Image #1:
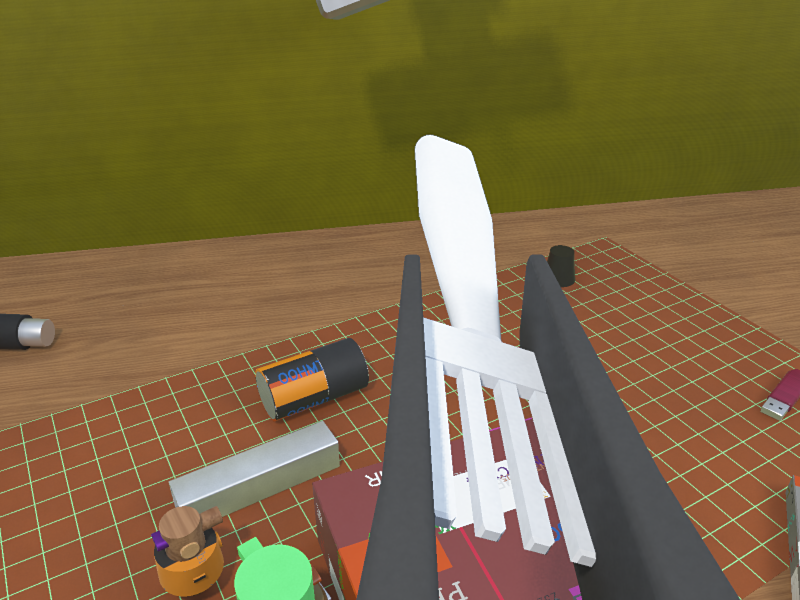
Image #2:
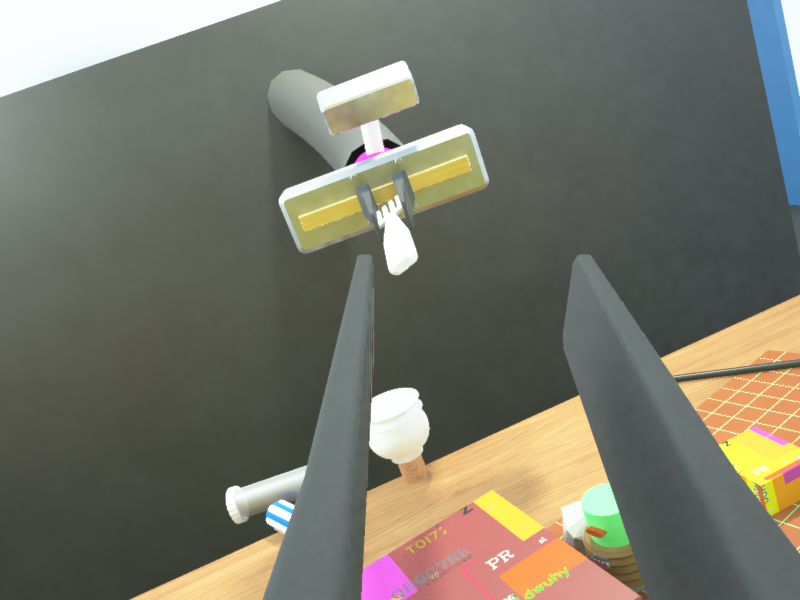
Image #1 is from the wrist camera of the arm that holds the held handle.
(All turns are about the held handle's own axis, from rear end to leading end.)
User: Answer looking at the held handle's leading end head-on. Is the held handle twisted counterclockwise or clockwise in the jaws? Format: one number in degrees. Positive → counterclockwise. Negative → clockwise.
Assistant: +20
